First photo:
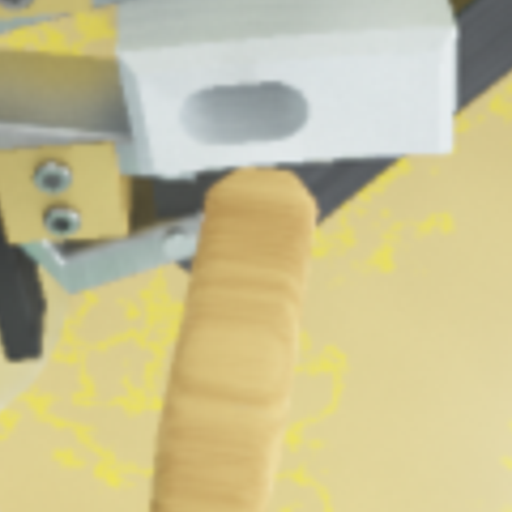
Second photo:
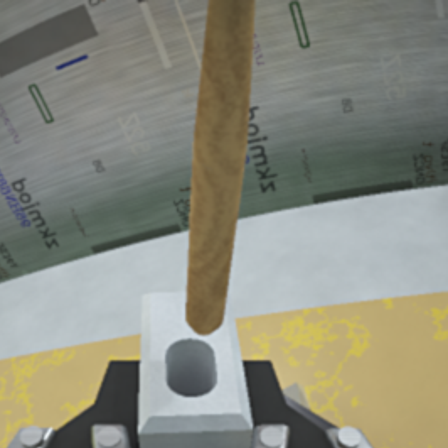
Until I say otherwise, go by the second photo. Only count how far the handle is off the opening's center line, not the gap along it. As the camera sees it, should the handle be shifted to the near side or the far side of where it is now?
the near side
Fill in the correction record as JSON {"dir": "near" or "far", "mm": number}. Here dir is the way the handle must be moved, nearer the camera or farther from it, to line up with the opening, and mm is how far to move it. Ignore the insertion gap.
{"dir": "near", "mm": 1.9}
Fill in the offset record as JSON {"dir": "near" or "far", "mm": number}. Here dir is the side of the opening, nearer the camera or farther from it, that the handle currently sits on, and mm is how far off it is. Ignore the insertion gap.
{"dir": "far", "mm": 1.9}
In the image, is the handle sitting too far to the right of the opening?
Yes
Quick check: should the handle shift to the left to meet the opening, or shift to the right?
It should shift to the left.
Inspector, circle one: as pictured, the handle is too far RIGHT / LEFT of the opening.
Right
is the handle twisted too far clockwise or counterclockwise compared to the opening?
clockwise
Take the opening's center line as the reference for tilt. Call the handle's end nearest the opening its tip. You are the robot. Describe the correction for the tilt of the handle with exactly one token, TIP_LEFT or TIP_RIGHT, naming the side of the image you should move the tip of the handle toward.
TIP_RIGHT
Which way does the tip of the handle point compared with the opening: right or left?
Left
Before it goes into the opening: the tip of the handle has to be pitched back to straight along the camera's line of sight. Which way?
Toward the lens
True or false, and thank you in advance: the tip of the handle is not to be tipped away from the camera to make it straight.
True
